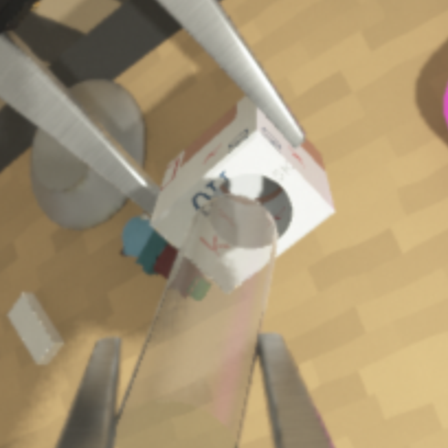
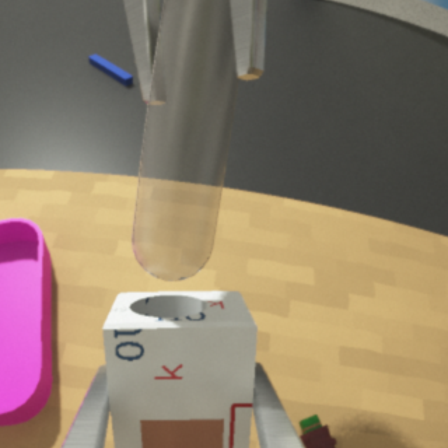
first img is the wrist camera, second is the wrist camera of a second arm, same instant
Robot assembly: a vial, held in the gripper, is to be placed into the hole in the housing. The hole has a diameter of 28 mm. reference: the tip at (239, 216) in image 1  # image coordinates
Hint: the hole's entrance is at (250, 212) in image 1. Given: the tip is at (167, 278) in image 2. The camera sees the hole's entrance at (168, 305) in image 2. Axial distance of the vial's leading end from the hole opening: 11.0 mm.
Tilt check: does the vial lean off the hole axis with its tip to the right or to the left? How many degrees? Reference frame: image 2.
Left, 8 degrees

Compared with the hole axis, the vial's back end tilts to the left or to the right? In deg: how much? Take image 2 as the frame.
Right, 8 degrees

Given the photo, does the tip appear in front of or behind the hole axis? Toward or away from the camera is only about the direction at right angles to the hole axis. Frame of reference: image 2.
In front

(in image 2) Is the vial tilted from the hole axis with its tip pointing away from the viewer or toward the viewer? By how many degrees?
Away, 1 degree

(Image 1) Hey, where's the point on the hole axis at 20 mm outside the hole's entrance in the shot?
(250, 240)

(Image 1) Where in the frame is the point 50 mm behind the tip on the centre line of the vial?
(211, 314)

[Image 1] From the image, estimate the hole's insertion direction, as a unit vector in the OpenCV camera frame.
[0.07, -0.59, 0.81]

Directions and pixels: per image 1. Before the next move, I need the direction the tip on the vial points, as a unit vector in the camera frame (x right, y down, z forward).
[0.18, -0.64, 0.74]

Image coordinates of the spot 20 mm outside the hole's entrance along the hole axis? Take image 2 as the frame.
(167, 250)

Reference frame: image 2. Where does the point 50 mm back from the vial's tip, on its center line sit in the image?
(187, 130)

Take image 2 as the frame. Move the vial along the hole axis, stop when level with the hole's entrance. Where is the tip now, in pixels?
(168, 309)

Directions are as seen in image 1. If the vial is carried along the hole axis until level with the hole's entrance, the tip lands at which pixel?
(239, 202)

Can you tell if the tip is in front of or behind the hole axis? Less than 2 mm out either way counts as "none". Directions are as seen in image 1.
In front

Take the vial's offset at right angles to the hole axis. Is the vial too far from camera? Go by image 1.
No

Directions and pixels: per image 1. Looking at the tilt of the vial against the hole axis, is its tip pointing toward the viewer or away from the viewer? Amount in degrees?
Toward, 5 degrees
